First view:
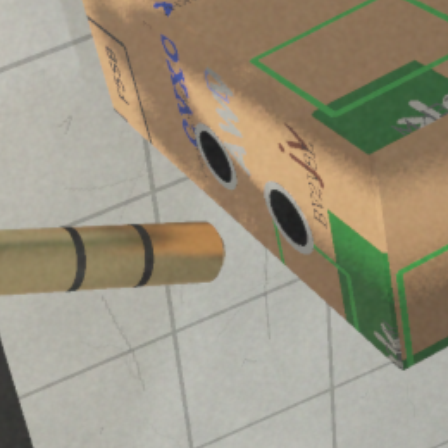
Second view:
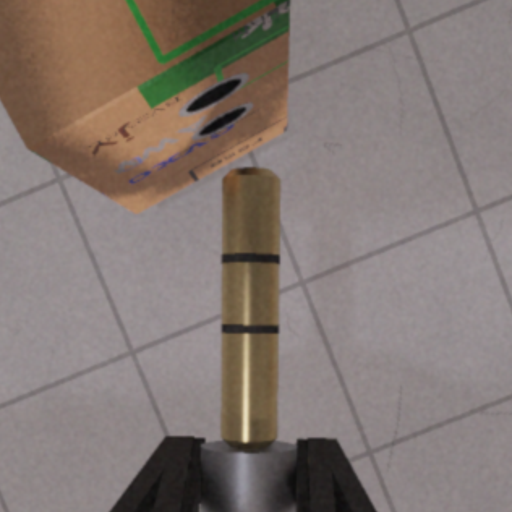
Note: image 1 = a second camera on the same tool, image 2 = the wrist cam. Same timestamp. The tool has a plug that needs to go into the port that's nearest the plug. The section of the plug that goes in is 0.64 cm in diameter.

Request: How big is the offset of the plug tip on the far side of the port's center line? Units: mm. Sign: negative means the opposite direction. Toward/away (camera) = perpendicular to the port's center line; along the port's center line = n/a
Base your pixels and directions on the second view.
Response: 0.6
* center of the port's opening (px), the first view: [288, 217]
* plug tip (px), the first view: [212, 251]
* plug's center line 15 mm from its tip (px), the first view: [83, 258]
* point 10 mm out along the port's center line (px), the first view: [204, 261]
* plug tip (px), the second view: [251, 170]
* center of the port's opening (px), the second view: [213, 95]
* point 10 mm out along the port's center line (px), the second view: [258, 179]
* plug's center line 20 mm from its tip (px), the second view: [249, 356]
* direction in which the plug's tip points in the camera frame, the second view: [0.01, -0.99, -0.11]
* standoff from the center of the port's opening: 8.7 mm
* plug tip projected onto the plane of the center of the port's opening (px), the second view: [212, 97]
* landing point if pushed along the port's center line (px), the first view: [285, 213]

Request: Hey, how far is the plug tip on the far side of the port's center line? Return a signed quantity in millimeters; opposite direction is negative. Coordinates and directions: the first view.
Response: 0.3
